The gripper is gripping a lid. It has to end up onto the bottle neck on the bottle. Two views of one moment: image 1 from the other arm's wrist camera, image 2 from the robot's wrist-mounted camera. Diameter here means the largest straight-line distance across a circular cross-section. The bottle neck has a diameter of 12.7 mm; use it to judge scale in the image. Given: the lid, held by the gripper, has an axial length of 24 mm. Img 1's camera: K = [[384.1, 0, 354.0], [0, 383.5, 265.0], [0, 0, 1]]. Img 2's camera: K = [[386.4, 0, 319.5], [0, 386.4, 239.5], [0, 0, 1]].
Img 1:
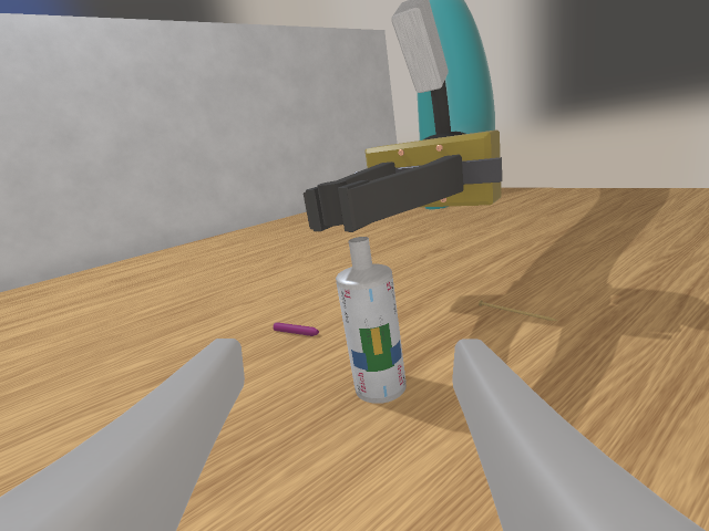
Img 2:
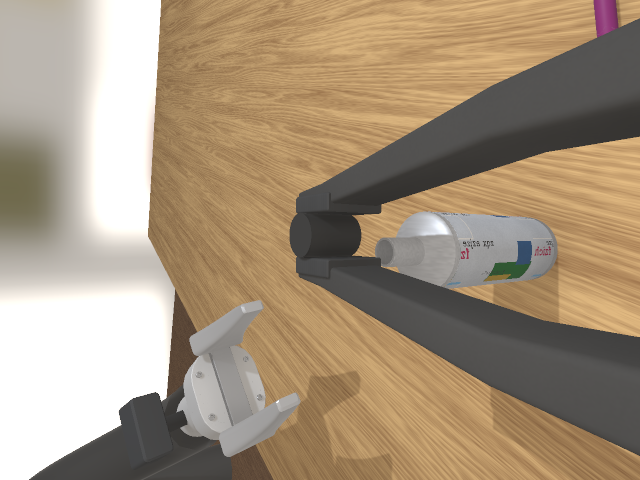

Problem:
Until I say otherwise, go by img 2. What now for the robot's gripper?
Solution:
Shift the lid 7.2 mm toward the bottom of the picture and 7.9 mm nearer to the camera. Then slide it straight on.
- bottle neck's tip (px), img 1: (358, 239)
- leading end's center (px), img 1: (338, 222)
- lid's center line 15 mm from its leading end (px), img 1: (334, 197)
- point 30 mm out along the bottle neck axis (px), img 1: (351, 190)
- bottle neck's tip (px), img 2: (384, 252)
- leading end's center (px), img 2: (348, 235)
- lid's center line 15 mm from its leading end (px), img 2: (319, 235)
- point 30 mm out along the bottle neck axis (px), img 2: (325, 253)
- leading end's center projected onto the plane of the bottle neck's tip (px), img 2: (371, 235)
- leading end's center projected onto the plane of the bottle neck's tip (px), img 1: (341, 242)
